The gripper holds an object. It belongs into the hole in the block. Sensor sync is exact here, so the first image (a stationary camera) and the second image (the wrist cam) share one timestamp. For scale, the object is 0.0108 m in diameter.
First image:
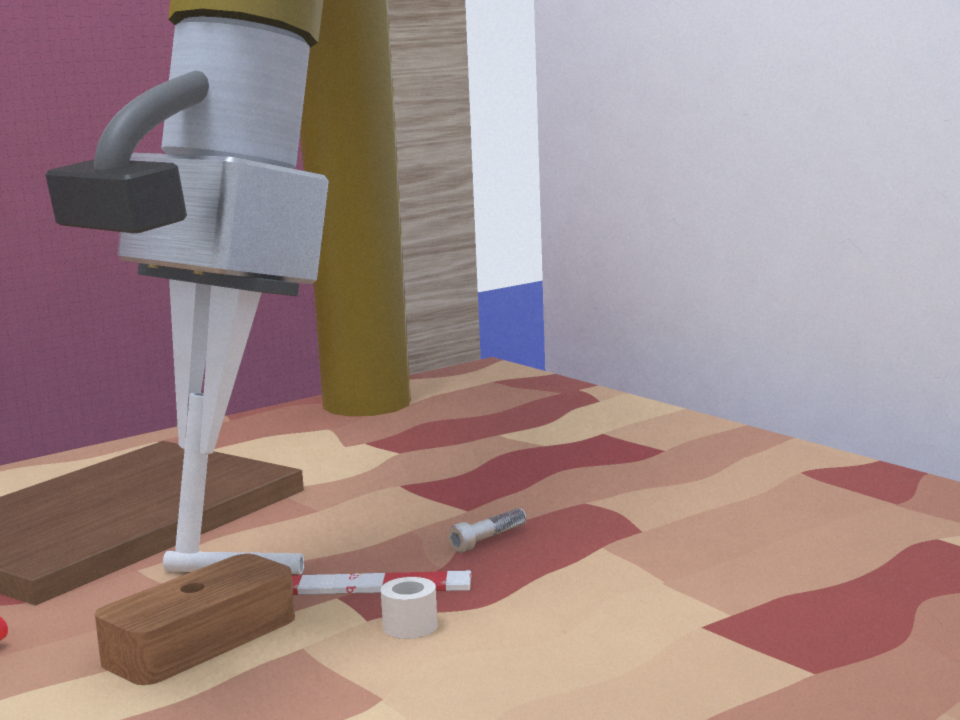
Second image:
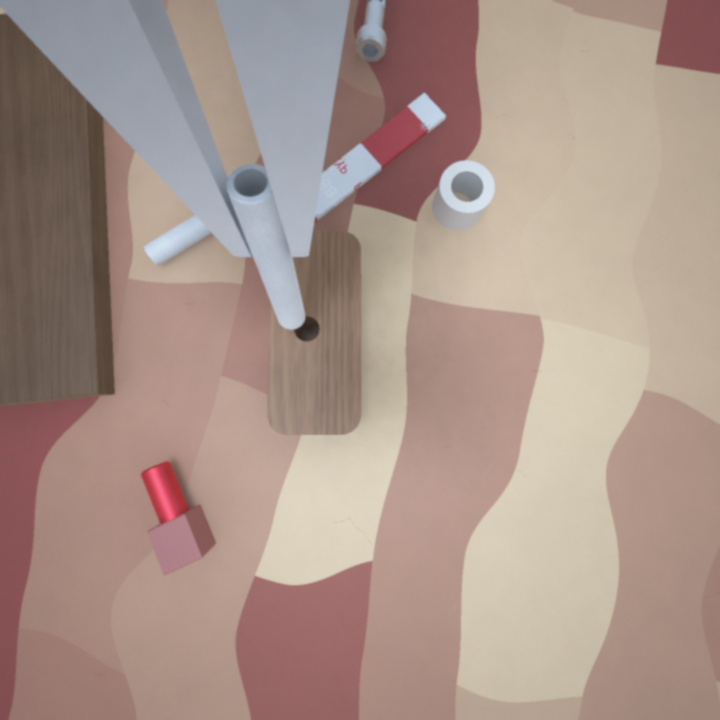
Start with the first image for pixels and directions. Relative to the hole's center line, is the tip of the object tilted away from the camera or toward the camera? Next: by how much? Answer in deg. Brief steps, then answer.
If it were straight, the object would be seen about 69° from end-on
It's seen about 74° from end-on
Its tail end leans 74 - 69 = 5° away from the camera, so its tip points toward the camera
Answer: 5° toward

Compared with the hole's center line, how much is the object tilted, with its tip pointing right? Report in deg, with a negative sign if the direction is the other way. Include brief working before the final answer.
Tip at [187, 550]
50 mm back along its center line: [196, 445]
If it were straight, that would be at [176, 448]
The difference has a component of 20.2 px right
At about 2.22 px/mm, that's 20.2 / 2.22 = 9.1 mm
Its tail end leans asin(9.1 / 50) = 10° that way, so its tip points left
Answer: -10

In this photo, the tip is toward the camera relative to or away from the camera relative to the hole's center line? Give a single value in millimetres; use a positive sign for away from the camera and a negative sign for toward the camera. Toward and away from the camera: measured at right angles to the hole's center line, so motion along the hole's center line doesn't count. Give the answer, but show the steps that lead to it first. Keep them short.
The first image: tip at [187, 550], hole at [192, 588]
The second image: tip at [291, 316], hole at [306, 328]
Let g be the gap along the axis, d the offset away from the first image's camera, and s the offset to the right in the first image
s ≈ -0.7 mm
In the first image it looks 17.6 mm out along the axis: 0.92 g + 0.38 d = 17.6
In the second image it looks 7.4 mm out along the axis: 0.22 g + 0.92 d + 0.34 s = 7.4
Solving: g = 17.4 mm, d = 4.1 mm
Answer: 4.1

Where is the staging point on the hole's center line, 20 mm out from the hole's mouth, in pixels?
[188, 548]

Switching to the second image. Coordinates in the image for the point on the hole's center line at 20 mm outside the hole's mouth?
[300, 319]

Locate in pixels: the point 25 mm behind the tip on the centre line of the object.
[282, 287]

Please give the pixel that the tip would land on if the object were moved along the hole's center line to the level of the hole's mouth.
[298, 324]

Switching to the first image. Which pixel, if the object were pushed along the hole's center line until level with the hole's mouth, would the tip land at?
[190, 584]
